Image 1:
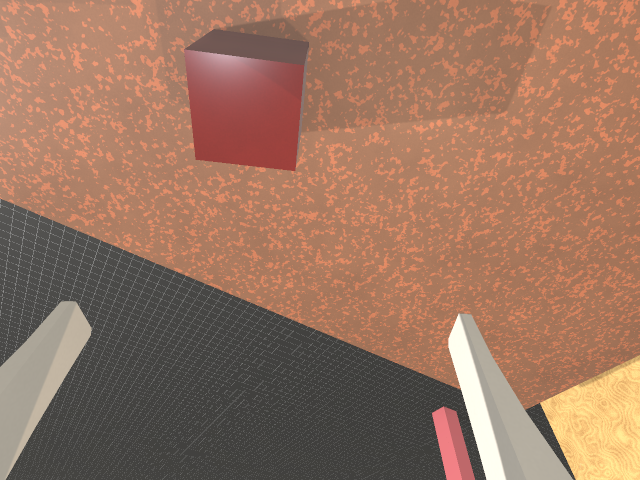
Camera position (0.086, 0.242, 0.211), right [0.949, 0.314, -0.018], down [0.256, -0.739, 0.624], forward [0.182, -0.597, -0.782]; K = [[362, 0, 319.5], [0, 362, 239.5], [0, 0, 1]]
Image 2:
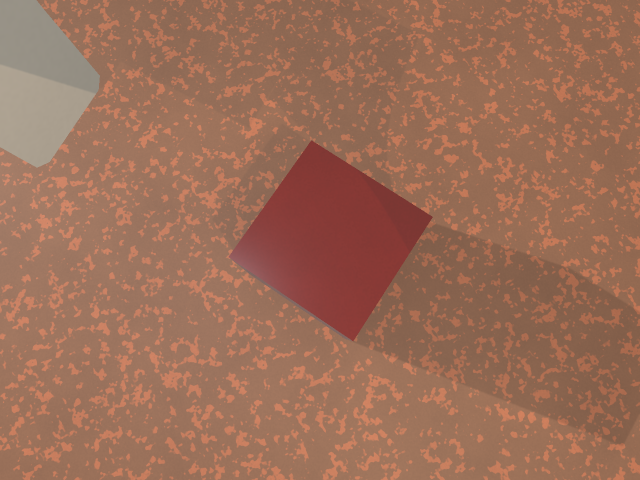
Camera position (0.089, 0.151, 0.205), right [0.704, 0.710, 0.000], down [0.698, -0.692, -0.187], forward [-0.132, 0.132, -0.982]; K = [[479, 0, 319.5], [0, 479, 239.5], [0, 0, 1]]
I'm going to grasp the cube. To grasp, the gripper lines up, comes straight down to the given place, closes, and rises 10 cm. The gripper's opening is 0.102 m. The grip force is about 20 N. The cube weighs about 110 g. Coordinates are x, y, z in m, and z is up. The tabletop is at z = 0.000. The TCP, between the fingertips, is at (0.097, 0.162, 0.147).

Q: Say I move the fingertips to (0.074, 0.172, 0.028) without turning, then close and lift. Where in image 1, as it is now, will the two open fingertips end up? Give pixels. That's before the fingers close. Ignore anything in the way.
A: (158, 108) and (360, 114)

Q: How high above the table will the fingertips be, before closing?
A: 0.028 m

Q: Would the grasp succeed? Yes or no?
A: Yes
